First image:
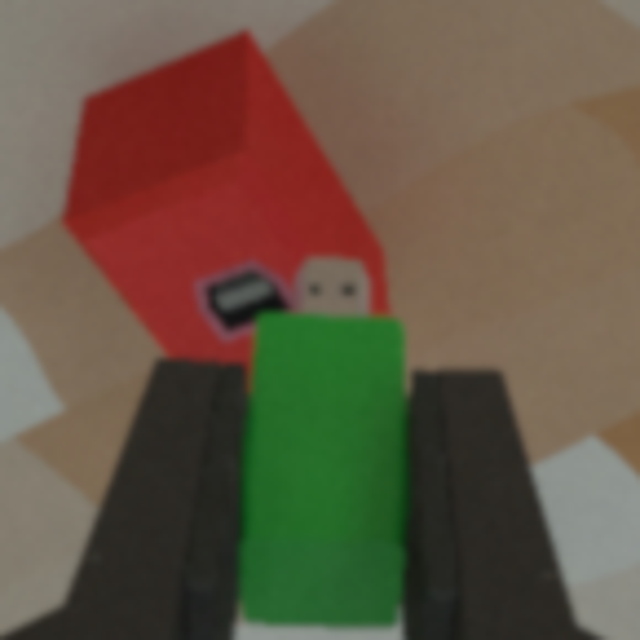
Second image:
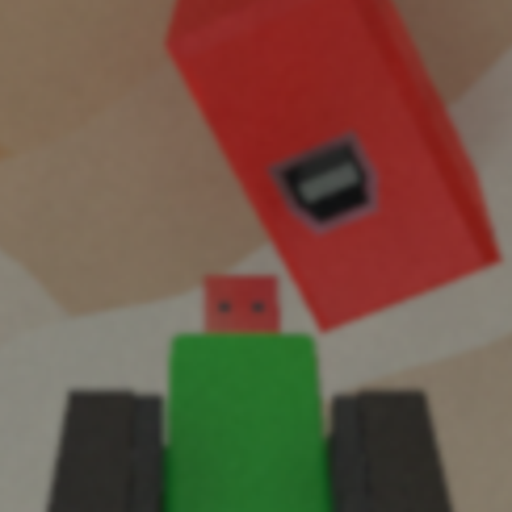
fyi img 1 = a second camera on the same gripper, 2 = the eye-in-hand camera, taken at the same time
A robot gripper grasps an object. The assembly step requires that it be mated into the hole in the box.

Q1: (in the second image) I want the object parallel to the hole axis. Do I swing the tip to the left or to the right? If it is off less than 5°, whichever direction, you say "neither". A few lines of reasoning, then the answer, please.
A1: Tip at (240, 300)
20 mm back along its center line: (244, 431)
If it were straight, that would be at (232, 410)
The difference has a component of 12.0 px to the right
At about 10.51 px/mm, that's 12.0 / 10.51 = 1.1 mm
Its rear end leans asin(1.1 / 20) = 3° that way, so its tip points to the left
=> neither
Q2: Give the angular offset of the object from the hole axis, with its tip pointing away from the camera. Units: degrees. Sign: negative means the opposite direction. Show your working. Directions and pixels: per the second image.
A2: If it were straight, the object would be seen about 31° from end-on
It's seen about 38° from end-on
Its rear end leans 38 - 31 = 7° further from the camera, so its tip points nearer to the camera
=> -7
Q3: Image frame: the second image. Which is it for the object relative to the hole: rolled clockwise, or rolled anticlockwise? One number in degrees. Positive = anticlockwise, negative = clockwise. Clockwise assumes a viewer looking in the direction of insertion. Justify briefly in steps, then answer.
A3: Across its tip, its midline runs from (203, 300) to (277, 300)
Matched to the hole, that would run from (207, 313) to (273, 286)
So it's rolled about 27° clockwise
=> -27
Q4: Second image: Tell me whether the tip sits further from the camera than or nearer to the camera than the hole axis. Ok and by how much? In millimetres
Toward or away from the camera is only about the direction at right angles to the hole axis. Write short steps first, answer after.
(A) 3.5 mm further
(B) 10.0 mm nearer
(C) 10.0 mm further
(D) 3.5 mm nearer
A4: The second image: tip at (240, 300), hole at (329, 185)
The first image: tip at (331, 285), hole at (244, 299)
Let g be the gap along the axis, d the offset away from the second image's camera, and s the offset to the right in the second image
s ≈ -9.6 mm
In the second image it looks 12.0 mm out along the axis: 0.44 g + 0.9 d + 0.06 s = 12.0
In the first image it looks -1.7 mm out along the axis: 0.7 g - 0.72 d + 0.02 s = -1.7
Solving: g = 8.1 mm, d = 10.0 mm
=> C
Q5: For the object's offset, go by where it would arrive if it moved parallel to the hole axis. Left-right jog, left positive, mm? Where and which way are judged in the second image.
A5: -9.6 mm
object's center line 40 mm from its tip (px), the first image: (321, 572)
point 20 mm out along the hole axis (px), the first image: (241, 433)
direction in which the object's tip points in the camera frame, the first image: [0.02, -0.53, 0.85]
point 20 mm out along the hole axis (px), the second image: (334, 276)
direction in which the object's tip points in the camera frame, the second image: [0.00, -0.42, 0.91]
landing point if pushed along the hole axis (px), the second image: (243, 262)
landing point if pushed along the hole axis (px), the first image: (329, 234)
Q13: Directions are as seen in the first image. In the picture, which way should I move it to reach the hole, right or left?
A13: left
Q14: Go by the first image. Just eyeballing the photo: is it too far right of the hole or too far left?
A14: It's too far right.
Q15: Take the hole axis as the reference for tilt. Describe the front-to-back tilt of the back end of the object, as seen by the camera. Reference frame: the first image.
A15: Leaning toward the camera
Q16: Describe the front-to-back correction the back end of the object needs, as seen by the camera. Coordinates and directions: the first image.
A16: Leaning away from the camera
